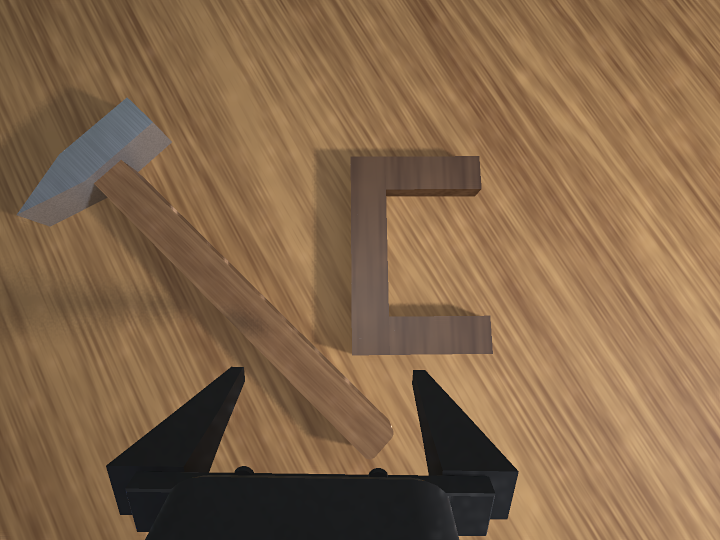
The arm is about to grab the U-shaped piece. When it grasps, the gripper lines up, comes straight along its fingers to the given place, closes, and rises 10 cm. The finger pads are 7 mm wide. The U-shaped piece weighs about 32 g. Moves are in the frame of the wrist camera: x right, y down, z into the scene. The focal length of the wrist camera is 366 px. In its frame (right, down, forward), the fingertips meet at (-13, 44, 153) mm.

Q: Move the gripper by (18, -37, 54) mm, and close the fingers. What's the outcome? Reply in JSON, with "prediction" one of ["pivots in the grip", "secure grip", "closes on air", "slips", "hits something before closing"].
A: {"prediction": "secure grip"}

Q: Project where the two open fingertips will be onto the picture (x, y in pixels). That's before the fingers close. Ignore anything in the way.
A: (307, 280) and (431, 282)

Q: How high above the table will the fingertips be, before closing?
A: 7 mm
